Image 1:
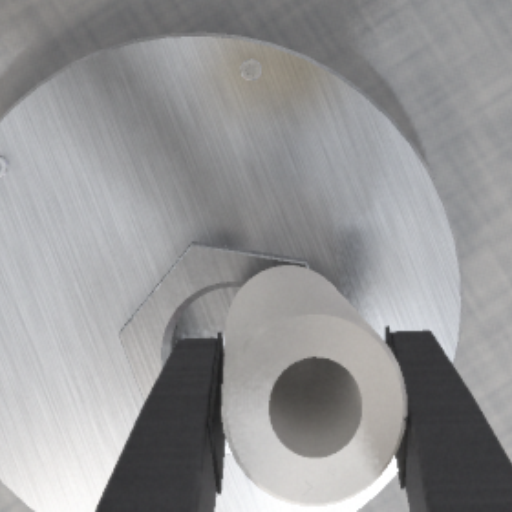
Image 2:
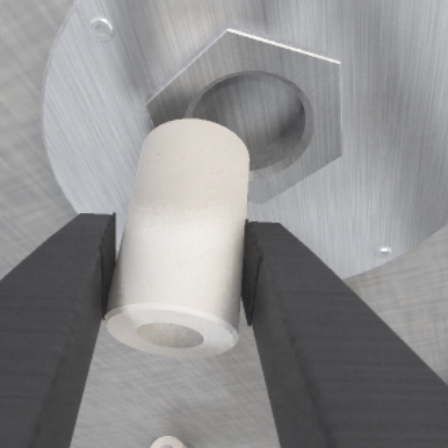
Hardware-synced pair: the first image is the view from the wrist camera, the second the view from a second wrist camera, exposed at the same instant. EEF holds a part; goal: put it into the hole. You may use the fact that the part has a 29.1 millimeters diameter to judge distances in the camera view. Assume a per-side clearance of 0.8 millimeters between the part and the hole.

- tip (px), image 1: (288, 330)
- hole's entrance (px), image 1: (233, 353)
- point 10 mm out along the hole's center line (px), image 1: (230, 373)
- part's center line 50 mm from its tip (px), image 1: (315, 406)
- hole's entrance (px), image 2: (247, 131)
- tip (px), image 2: (195, 159)
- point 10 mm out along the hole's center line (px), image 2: (249, 155)
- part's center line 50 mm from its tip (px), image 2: (170, 334)
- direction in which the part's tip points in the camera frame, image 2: [0.11, -0.84, 0.52]
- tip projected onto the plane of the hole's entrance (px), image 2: (195, 148)
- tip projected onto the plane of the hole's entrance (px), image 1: (287, 322)

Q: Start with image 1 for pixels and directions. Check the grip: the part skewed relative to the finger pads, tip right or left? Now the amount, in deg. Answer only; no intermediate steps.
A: left, 6°

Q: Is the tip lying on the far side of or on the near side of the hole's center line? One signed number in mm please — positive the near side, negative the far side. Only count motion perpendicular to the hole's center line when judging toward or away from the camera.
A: 8.2

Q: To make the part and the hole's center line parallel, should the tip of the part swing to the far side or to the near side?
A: near side

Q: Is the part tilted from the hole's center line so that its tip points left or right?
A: left

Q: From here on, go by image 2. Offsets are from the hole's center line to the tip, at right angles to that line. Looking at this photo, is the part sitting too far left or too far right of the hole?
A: It's sitting too far left.

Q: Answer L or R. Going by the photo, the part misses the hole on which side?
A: L

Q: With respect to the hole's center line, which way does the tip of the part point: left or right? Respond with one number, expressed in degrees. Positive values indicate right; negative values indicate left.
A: 5
